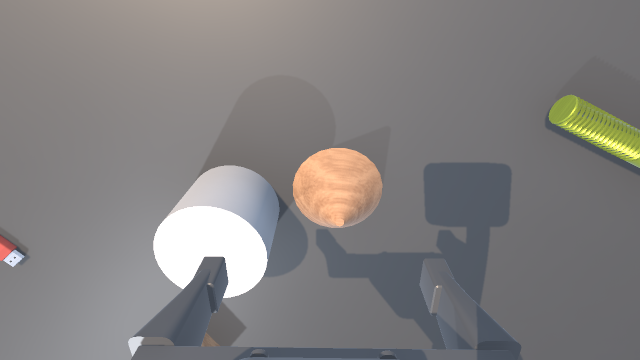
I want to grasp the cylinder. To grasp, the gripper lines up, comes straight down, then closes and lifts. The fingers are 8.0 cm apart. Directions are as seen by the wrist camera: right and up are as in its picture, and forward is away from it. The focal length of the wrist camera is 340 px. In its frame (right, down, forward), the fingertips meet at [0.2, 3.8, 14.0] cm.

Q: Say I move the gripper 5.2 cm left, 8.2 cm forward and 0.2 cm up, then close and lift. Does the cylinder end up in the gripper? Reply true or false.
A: false
